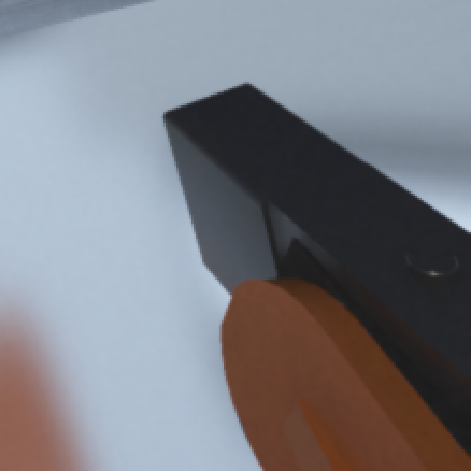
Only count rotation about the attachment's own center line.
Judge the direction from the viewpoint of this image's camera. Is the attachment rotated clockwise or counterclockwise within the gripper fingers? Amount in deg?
Counterclockwise, 19.4 degrees
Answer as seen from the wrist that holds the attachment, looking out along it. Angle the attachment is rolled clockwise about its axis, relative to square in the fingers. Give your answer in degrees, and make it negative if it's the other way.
-19.4
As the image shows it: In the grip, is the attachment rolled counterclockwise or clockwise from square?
Counterclockwise
